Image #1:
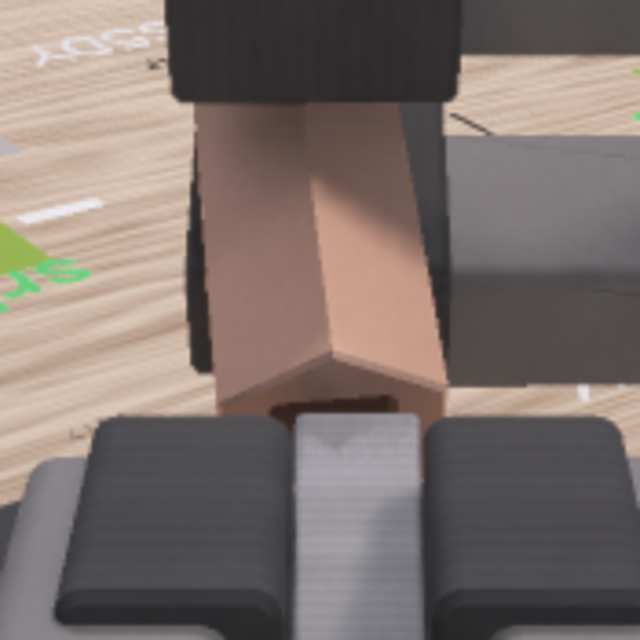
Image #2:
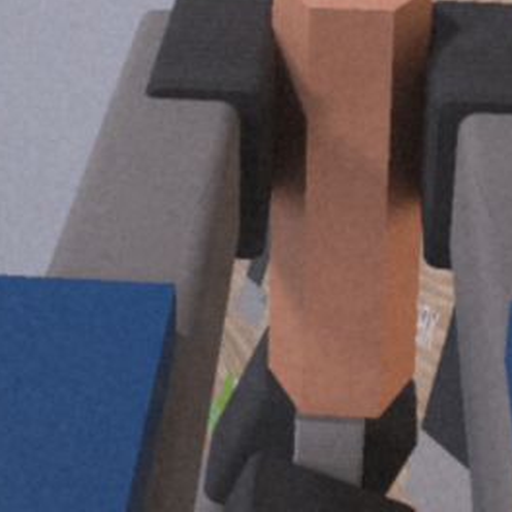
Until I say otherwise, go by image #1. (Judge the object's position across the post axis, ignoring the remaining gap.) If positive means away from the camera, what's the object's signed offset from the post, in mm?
+1 mm

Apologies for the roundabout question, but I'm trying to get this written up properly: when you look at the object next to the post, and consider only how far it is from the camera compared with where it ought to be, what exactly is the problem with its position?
It's too far from the camera

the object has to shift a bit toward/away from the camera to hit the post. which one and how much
toward, 1 mm

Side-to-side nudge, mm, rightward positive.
1 mm

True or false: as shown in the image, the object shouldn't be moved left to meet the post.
True

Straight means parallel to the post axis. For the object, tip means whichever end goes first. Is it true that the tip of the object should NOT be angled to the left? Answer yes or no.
no

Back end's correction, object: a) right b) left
a

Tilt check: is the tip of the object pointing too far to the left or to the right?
right
